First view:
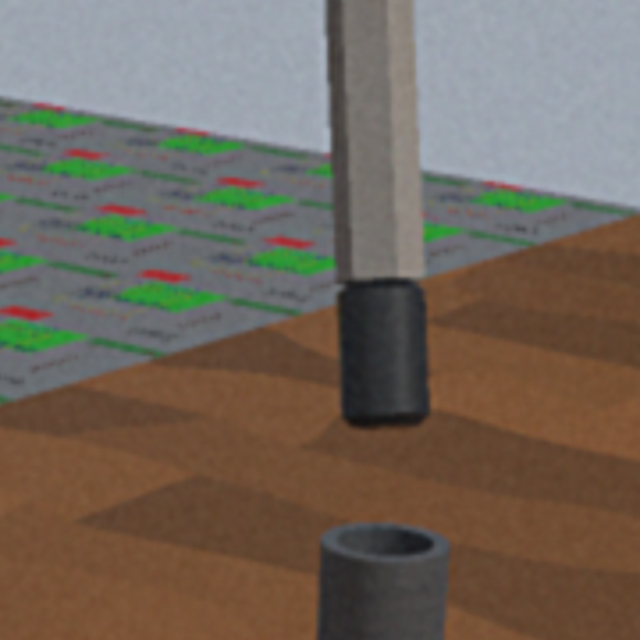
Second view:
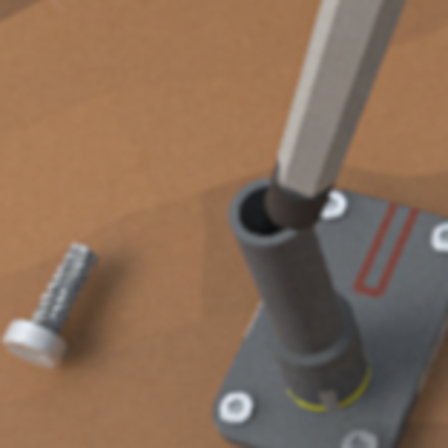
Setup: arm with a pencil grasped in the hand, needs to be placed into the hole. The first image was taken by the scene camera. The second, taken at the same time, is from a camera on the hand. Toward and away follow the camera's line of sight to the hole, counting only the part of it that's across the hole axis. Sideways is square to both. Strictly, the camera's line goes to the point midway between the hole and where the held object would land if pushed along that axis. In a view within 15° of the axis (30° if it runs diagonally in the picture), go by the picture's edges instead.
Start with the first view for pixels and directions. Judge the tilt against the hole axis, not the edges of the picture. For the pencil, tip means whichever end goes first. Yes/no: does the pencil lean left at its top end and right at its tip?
yes
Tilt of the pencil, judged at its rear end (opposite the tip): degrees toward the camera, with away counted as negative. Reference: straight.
-18.9°
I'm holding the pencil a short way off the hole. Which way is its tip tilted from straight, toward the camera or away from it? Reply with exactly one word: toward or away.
toward
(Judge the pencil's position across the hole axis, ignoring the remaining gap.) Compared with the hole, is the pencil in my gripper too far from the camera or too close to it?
It's too far from the camera.
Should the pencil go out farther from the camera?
No
